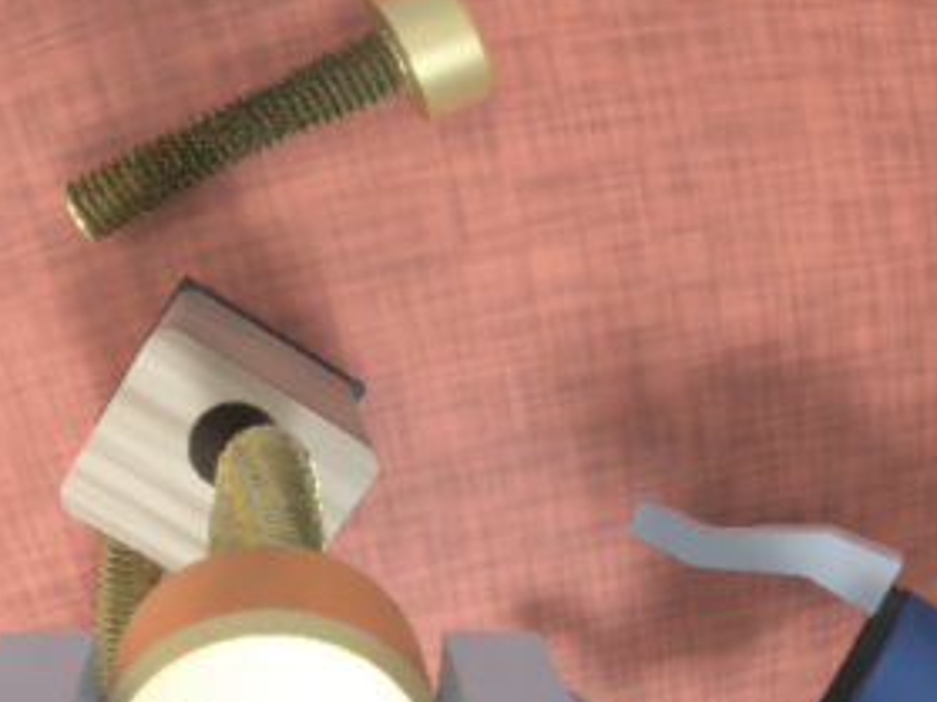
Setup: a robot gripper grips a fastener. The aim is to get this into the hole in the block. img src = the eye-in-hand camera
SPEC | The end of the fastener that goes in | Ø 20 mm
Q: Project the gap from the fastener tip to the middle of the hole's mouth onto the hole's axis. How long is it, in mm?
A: Hard to tell from this far: roughly 12 to 35 mm. A closer look would settle it.
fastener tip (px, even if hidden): (265, 470)
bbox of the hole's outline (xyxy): [187, 401, 282, 492]
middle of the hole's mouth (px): (235, 447)
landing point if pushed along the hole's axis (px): (265, 448)
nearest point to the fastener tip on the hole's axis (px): (232, 469)
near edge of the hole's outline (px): (237, 401)
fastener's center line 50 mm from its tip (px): (266, 560)
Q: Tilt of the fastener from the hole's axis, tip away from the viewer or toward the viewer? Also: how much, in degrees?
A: away, 1°
